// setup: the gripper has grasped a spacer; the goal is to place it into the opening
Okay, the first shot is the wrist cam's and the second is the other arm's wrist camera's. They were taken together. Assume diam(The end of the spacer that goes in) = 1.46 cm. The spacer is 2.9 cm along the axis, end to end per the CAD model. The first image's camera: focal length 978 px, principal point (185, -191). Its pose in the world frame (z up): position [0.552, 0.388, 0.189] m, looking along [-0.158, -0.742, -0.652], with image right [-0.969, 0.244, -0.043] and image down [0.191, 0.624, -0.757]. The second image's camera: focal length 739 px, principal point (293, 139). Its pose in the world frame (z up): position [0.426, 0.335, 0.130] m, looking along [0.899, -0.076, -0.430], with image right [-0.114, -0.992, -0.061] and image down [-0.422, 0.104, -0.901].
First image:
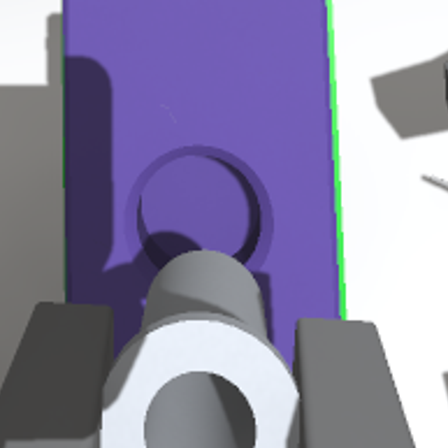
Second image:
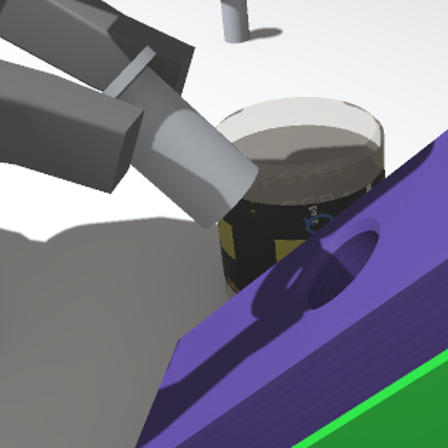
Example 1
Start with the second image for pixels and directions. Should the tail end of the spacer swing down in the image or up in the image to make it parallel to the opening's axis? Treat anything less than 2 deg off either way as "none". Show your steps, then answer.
Tip at (230, 197)
20 mm back along its center line: (146, 122)
If it were straight, that would be at (146, 122)
The difference has a component of 0.1 px down in the image
At about 5.78 px/mm, that's 0.1 / 5.78 = 0.0 mm
Its tail end leans asin(0.0 / 20) = 0° that way
Answer: none
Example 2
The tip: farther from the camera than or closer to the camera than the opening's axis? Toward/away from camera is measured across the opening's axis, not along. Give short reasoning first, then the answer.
The second image: tip at (230, 197), opening at (336, 263)
The first image: tip at (204, 312), opening at (198, 222)
Let g be the gap along the axis, d the offset away from the second image's camera, and s the offset downward in the second image
s ≈ 4.0 mm
In the second image it looks 21.9 mm out along the axis: 0.93 g + 0.37 d - 0.01 s = 21.9
In the first image it looks 1.5 mm across the axis (right is positive): -0.81 d + 0.58 s = 1.5
Solving: g = 23.2 mm, d = 1.0 mm
Answer: Farther
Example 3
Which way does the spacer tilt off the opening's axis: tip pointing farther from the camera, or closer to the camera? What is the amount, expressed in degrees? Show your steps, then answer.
If it were straight, the spacer would be seen about 78° from end-on
It's seen about 78° from end-on
Its tail end leans 78 - 78 = 0°
Answer: 0 deg
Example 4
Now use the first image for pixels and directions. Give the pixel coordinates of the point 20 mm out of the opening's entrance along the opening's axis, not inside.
(195, 269)
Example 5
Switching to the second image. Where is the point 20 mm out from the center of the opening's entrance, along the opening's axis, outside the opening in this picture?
(259, 192)
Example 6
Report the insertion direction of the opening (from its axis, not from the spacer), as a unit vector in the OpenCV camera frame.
[0.71, 0.67, 0.22]
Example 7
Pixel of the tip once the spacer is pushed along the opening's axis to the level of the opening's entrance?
(320, 278)
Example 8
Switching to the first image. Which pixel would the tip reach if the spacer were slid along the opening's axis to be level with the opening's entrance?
(206, 251)
